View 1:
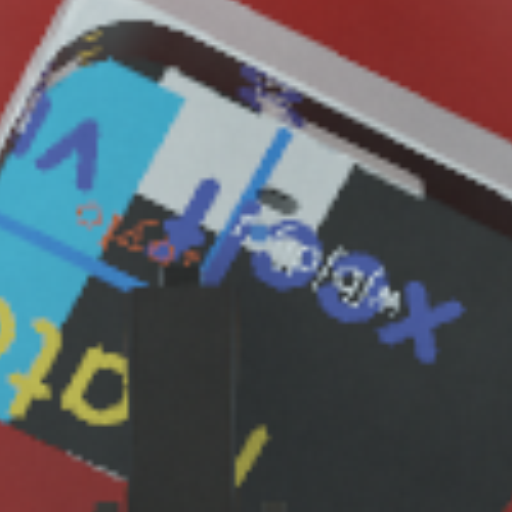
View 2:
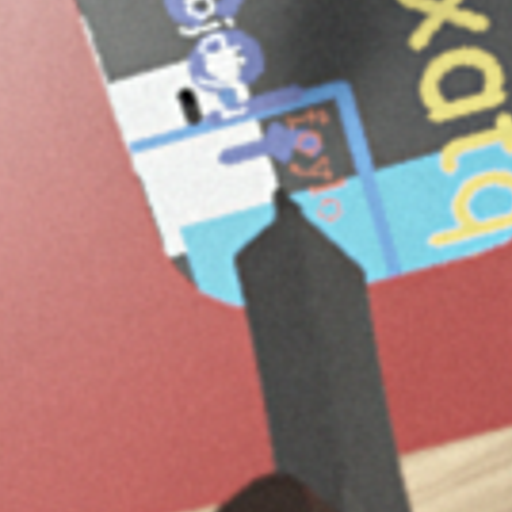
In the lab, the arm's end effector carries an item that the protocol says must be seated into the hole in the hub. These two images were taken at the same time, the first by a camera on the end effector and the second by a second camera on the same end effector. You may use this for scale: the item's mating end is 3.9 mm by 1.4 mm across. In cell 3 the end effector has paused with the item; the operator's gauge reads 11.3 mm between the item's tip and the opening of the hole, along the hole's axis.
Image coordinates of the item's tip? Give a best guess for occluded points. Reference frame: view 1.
(181,272)

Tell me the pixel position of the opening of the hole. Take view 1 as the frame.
(278,200)

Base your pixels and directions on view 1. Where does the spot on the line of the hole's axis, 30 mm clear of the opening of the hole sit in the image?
(280,324)

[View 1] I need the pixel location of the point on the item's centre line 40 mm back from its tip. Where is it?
(181,478)

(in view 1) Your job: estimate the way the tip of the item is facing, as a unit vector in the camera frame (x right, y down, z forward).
[-0.03, -0.29, 0.96]

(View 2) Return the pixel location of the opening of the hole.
(190,106)

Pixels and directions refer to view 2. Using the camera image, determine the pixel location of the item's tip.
(287,201)

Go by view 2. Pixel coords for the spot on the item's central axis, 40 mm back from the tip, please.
(337,464)

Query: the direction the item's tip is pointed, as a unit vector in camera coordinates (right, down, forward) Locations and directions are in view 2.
[-0.02, -0.42, 0.91]

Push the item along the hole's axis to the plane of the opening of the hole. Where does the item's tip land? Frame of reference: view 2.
(275,144)

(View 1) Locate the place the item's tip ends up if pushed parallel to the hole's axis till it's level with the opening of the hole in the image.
(185,228)

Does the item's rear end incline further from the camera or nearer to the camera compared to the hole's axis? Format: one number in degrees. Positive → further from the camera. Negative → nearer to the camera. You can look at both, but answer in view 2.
-2.2

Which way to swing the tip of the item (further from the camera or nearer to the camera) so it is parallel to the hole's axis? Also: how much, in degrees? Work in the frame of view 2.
nearer, 2.2 degrees

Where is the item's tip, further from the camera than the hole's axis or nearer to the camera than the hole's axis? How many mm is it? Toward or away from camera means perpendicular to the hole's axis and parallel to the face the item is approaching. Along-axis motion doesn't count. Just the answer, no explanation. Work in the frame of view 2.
further, 5.6 mm

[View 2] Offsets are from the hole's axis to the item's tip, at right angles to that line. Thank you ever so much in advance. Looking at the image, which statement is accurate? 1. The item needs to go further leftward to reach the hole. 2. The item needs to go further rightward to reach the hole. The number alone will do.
1

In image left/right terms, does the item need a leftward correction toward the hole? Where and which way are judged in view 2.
Yes

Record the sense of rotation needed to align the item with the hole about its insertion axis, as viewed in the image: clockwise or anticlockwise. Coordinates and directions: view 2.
clockwise

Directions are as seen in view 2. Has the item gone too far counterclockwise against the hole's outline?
Yes

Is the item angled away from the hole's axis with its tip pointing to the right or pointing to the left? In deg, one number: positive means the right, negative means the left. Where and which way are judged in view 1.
-2.0

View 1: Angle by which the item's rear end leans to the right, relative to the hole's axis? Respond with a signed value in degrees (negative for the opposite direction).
2.0
